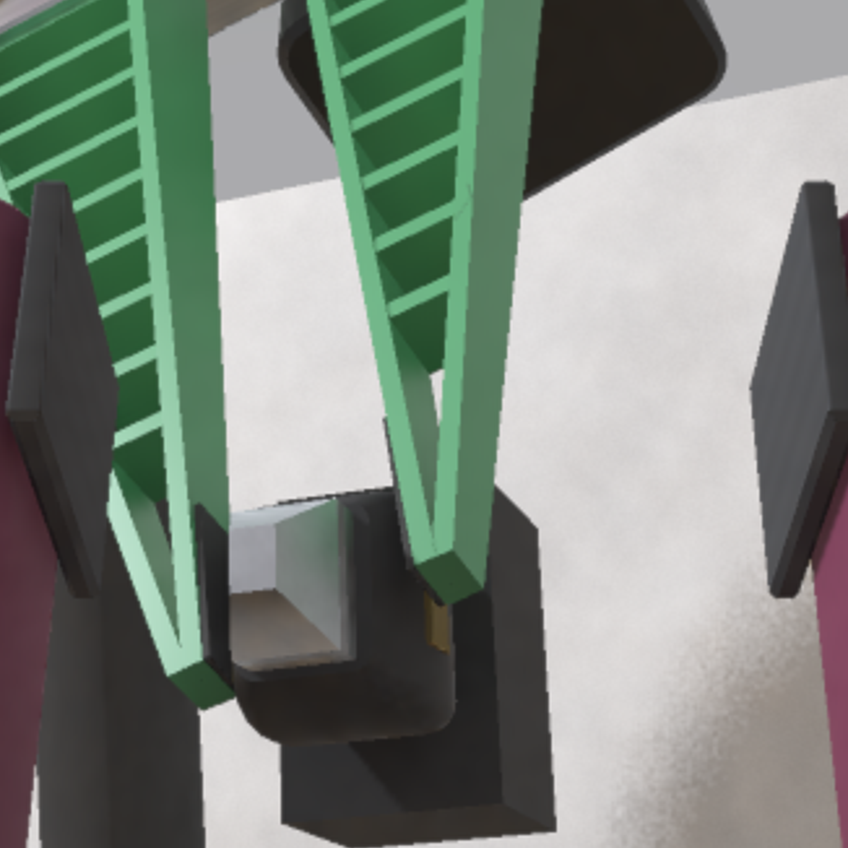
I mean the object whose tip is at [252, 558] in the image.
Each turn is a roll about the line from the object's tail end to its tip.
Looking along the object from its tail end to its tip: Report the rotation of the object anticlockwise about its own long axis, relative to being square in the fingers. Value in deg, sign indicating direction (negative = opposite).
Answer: 16
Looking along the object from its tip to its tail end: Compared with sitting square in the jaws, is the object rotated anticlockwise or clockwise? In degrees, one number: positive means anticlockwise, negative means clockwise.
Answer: -16
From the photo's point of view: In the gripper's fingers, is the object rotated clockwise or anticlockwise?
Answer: Clockwise
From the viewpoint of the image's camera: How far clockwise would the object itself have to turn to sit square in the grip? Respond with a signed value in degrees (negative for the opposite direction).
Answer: -16
